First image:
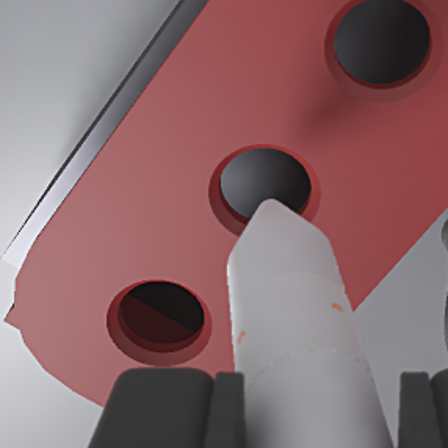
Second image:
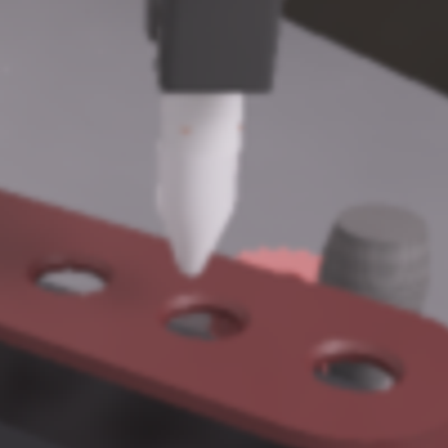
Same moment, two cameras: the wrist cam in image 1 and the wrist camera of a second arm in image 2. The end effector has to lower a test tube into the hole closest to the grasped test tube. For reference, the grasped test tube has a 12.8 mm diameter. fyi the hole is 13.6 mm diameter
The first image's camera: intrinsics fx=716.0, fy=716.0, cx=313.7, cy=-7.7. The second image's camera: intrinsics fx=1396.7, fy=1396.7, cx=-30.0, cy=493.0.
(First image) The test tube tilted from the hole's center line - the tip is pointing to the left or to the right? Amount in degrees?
10 degrees left
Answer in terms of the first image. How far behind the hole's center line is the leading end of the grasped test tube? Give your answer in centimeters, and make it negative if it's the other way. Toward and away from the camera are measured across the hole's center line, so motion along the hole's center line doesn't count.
-0.29
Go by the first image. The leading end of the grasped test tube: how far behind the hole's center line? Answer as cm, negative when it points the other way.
-0.29
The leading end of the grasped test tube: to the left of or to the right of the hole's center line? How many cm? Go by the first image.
0.10 cm right
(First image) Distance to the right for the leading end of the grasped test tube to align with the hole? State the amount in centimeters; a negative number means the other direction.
-0.10
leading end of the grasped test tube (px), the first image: [270, 209]
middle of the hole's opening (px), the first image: [264, 194]
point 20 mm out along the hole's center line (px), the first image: [253, 288]
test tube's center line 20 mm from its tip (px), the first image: [291, 317]
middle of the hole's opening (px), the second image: [203, 316]
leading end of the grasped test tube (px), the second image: [190, 271]
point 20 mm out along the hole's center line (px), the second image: [213, 209]
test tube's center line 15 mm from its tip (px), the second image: [196, 184]
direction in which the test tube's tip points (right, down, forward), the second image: [0.00, 0.90, 0.44]
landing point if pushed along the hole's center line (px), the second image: [187, 312]
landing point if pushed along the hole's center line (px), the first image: [273, 177]
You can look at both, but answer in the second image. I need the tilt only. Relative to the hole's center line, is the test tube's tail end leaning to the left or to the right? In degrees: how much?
1 degree left
